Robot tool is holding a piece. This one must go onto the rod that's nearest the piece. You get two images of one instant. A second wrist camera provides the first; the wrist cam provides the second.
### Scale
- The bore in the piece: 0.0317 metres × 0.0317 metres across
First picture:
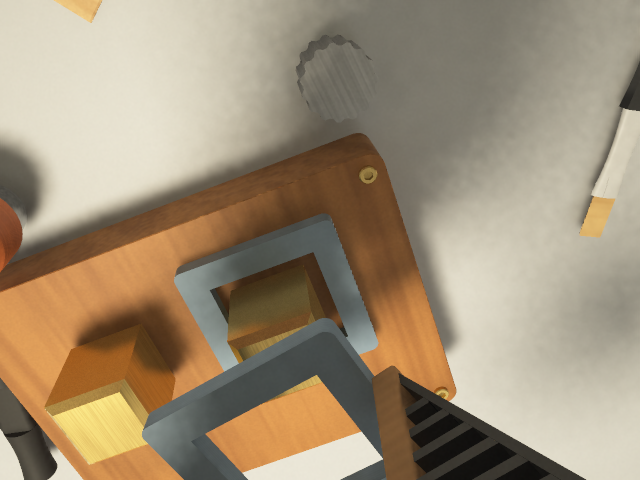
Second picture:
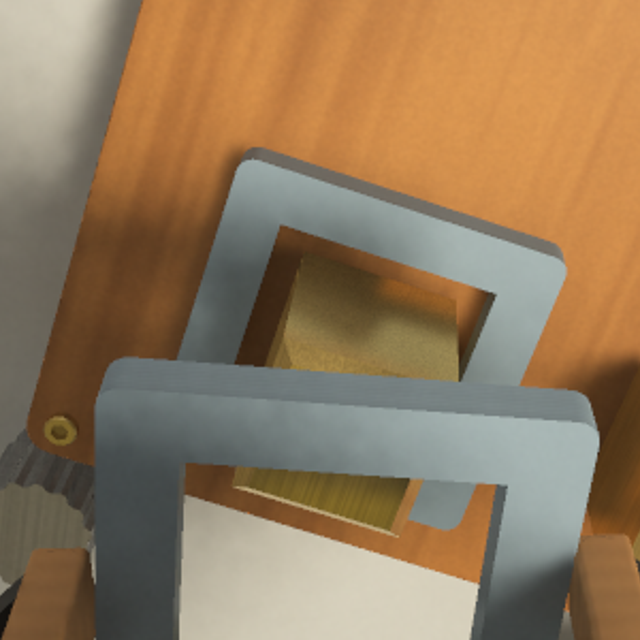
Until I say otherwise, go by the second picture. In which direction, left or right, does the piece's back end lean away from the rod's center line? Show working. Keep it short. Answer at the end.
Leading end at [332, 559]
10 mm back along its center line: [330, 633]
If it were straight, that would be at [324, 626]
The difference has a component of 6.3 px right
At about 10.2 px/mm, that's 6.3 / 10.2 = 0.6 mm
Its back end leans asin(0.6 / 10) = 3° that way, so its leading end points left
Answer: right

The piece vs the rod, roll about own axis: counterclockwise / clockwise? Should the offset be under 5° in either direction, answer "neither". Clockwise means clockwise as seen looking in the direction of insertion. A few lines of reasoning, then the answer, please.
Across its leading end, its midline runs from [105, 543] to [556, 574]
Matched to the rod, that would run from [111, 504] to [543, 611]
So it's rolled about 13° counterclockwise
Answer: counterclockwise

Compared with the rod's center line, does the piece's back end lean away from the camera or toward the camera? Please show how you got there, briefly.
If it were straight, the piece would be seen about 39° from end-on
It's seen about 44° from end-on
Its back end leans 44 - 39 = 5° away from the camera, so its leading end points toward the camera
Answer: away

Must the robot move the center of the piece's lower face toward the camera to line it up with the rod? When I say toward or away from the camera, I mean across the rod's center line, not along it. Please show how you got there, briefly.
The second picture: leading end at [332, 559], rod at [342, 449]
The first picture: leading end at [295, 439], rod at [285, 364]
Let g be the gap along the axis, d the offset away from the second picture's camera, and s the offset to the right in the second picture
s ≈ 0.5 mm
In the second picture it looks 11.2 mm out along the axis: 0.56 g + 0.83 d = 11.2
In the first picture it looks 16.6 mm out along the axis: 0.62 g - 0.68 d + 0.38 s = 16.6
Solving: g = 23.7 mm, d = -2.5 mm
Answer: no

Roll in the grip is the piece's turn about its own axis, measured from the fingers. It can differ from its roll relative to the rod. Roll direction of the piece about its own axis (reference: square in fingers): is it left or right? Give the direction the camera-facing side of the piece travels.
right
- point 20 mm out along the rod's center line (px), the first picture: [290, 420]
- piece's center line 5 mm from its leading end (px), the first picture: [294, 456]
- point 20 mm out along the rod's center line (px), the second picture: [328, 555]
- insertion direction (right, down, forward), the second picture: [0.04, -0.33, 0.94]
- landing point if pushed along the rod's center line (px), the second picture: [348, 433]
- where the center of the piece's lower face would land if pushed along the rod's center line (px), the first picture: [289, 371]
